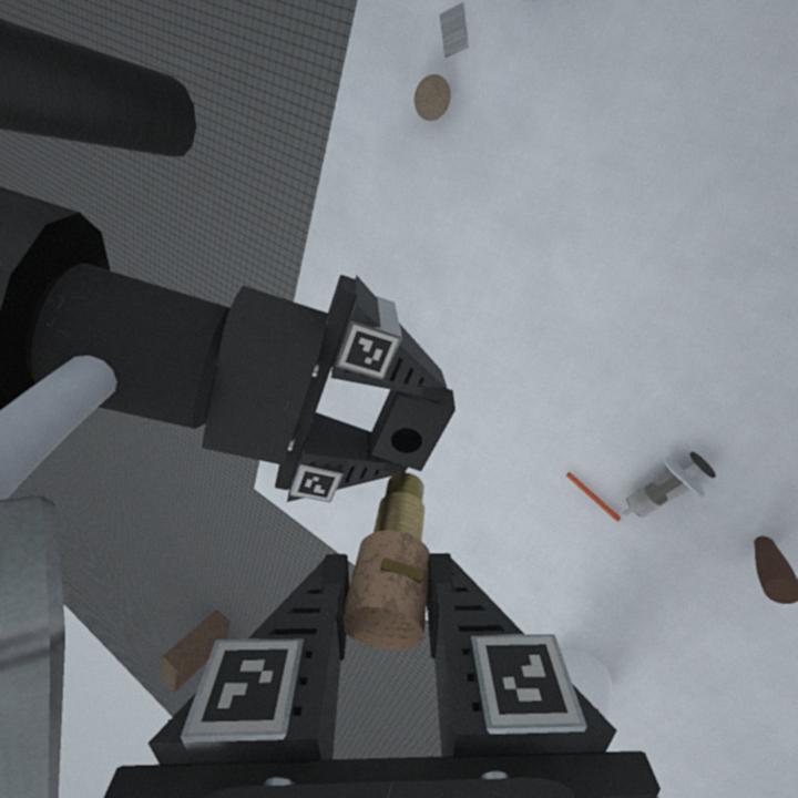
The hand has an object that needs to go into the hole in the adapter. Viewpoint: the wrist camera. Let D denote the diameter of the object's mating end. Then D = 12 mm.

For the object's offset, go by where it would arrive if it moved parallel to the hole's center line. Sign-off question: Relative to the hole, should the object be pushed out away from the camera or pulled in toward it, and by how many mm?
Out away from the camera, 5 mm

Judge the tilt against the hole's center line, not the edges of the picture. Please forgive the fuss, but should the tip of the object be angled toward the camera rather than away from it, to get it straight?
No

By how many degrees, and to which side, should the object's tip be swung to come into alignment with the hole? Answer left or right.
5 degrees, left

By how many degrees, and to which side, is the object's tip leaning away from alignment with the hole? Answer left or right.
5 degrees, right

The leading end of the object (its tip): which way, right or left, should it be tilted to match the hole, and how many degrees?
Left, 5°
